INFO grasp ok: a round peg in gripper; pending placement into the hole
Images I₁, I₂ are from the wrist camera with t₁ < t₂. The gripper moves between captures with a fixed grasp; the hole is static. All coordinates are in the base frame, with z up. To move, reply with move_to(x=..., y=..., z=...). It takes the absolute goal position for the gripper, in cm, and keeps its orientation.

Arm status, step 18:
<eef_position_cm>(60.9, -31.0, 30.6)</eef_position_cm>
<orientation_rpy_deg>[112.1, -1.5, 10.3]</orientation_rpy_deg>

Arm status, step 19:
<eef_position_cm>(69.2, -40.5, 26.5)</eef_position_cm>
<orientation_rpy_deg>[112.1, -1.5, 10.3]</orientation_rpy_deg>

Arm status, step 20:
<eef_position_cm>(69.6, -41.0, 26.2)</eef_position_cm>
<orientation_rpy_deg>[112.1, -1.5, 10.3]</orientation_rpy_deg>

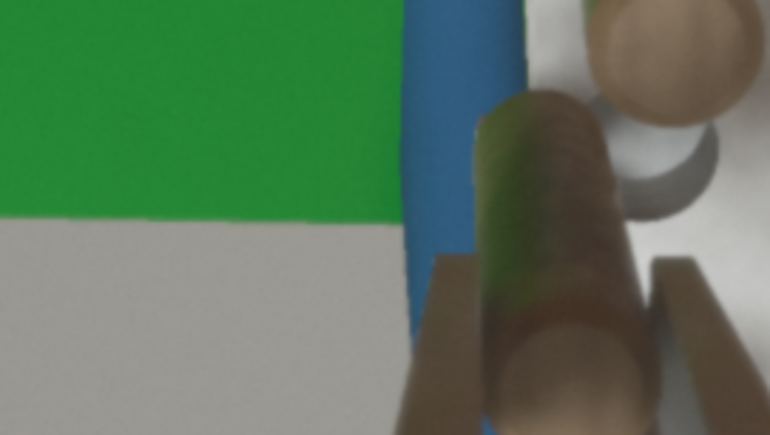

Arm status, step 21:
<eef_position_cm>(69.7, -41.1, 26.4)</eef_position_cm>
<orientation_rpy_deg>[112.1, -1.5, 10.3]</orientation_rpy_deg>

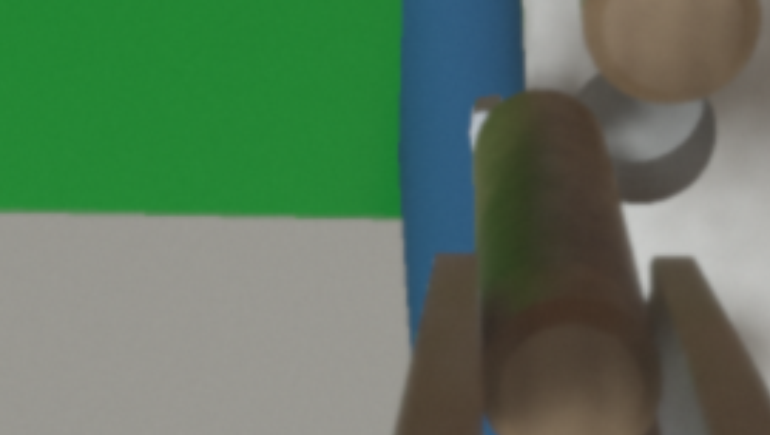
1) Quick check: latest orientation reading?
[112.1, -1.5, 10.3]
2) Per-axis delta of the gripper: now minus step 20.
(0.1, -0.1, 0.2)
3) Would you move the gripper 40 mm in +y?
move_to(x=69.7, y=-37.1, z=26.4)
